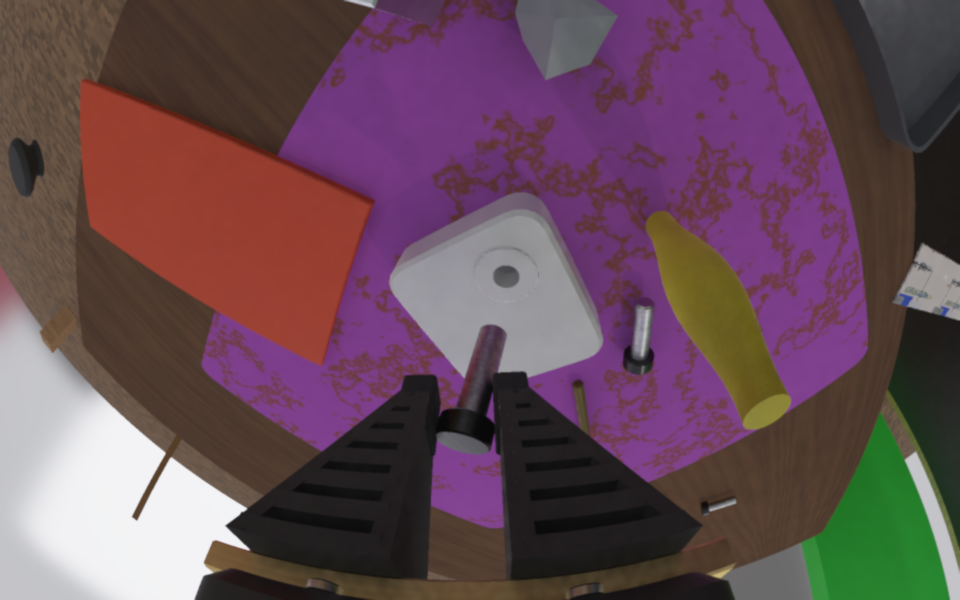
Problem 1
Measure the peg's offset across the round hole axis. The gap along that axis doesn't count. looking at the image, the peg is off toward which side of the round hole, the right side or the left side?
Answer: the left side

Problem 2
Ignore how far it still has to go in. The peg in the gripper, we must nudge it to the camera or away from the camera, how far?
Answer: To the camera, 4.6 mm.

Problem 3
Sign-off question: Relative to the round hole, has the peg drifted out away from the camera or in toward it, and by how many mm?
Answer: Out away from the camera, 4.6 mm

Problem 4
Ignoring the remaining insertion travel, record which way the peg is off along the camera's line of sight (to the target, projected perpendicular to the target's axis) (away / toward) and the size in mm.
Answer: Away, 4.6 mm

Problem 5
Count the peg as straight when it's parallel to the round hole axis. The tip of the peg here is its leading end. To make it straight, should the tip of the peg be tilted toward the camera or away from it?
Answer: The tip should be tilted 11° away from the camera.

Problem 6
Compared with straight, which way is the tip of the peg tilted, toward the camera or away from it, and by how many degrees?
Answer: Toward the camera, 11°

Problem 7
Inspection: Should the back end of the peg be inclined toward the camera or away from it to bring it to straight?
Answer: The back end should be inclined 11° toward the camera.

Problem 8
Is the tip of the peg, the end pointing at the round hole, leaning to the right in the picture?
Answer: Yes

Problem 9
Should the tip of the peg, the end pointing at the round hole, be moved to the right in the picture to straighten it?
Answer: No

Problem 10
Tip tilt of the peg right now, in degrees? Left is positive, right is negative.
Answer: -7°
